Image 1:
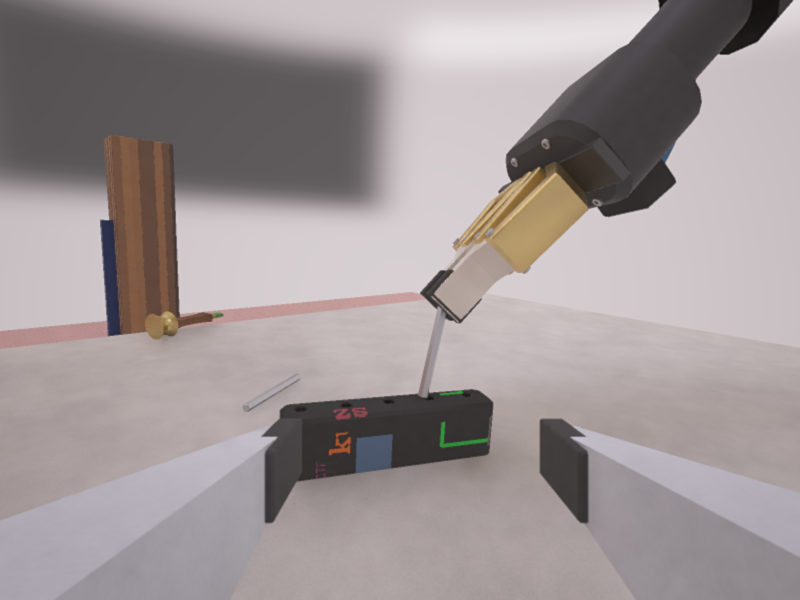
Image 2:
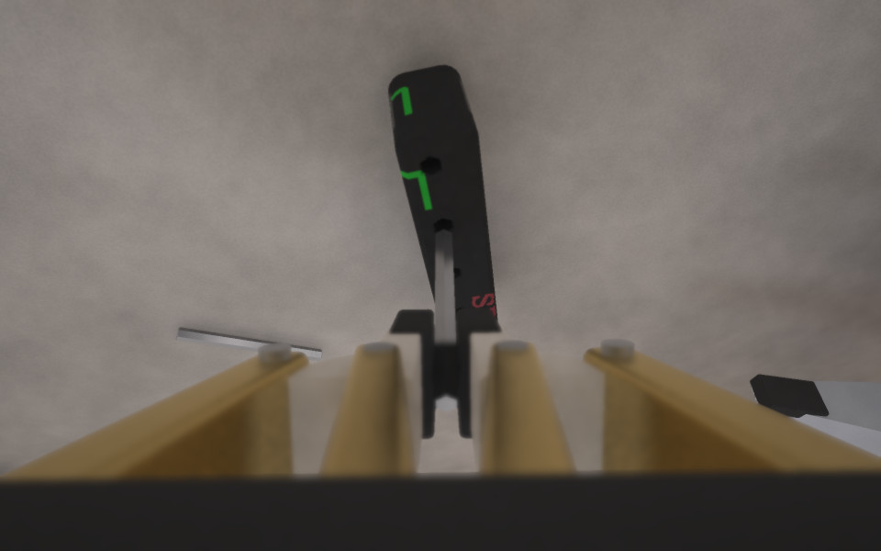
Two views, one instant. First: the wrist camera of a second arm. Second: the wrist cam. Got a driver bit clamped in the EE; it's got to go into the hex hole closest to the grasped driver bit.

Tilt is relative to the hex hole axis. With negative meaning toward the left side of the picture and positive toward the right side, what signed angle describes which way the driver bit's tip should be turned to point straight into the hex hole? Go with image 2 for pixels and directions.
-5°
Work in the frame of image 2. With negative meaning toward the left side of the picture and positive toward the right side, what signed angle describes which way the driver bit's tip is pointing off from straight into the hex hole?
+5°
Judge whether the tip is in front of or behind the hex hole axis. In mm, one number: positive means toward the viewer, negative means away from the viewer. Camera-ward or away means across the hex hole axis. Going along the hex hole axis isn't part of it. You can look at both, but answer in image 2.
-3
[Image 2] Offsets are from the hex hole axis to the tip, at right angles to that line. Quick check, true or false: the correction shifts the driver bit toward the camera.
True
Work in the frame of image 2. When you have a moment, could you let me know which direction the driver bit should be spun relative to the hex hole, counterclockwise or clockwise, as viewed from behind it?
Counterclockwise
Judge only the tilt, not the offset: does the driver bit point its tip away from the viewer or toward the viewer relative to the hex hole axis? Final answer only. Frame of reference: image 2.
away
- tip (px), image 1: (422, 396)
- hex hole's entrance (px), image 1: (428, 397)
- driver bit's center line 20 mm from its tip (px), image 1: (431, 359)
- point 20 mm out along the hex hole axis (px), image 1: (430, 360)
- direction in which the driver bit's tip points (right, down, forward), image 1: [-0.22, 0.98, 0.01]
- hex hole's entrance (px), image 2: (443, 227)
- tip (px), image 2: (444, 236)
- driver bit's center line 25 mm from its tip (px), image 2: (444, 289)
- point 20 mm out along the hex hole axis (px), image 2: (453, 278)
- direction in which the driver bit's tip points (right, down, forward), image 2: [0.00, -0.61, 0.80]
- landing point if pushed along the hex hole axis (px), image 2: (443, 235)
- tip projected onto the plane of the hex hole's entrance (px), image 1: (422, 397)
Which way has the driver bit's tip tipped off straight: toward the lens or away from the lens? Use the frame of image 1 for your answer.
Toward the lens, by 10°.
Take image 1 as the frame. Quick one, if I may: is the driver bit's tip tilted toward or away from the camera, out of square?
Toward
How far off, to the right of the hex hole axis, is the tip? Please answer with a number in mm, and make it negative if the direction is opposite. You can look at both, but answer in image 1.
-3
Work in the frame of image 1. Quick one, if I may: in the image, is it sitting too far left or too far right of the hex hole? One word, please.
left
